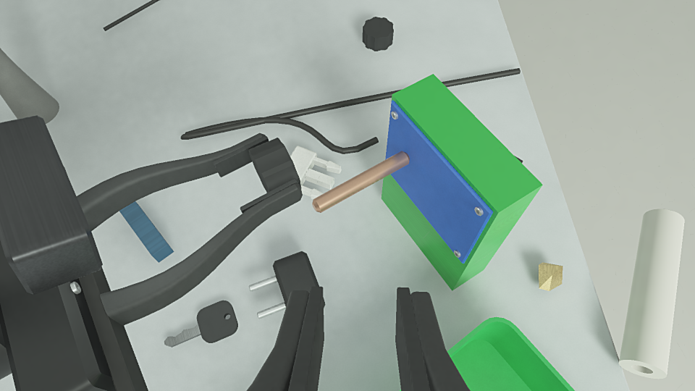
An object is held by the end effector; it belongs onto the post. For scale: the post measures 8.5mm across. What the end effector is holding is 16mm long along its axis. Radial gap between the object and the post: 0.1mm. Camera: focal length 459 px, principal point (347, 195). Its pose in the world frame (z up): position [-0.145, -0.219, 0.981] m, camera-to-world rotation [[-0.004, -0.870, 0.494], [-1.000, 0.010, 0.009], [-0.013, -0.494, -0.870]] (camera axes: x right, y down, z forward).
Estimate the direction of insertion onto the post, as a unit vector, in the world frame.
[0.53, -0.85, 0.00]
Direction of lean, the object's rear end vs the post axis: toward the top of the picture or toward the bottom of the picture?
up
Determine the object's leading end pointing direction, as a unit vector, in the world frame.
[0.47, -0.88, 0.01]
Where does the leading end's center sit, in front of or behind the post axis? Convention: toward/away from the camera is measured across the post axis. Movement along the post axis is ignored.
in front
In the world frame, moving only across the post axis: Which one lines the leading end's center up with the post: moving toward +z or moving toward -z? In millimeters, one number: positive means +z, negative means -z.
-24.5
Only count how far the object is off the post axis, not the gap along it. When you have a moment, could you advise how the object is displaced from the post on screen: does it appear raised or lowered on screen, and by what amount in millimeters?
Raised, 25.9 mm
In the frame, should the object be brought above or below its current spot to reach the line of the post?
Below
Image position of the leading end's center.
(289, 163)
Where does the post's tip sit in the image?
(314, 207)
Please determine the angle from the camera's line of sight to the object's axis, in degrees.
82
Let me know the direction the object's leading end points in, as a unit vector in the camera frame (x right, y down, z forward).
[0.88, -0.42, 0.22]
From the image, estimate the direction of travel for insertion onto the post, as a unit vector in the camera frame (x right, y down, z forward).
[0.85, -0.47, 0.25]
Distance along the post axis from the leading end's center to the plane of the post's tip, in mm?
3.0 mm
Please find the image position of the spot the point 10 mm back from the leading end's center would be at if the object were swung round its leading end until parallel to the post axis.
(271, 172)
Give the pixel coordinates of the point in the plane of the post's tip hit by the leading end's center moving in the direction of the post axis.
(294, 160)
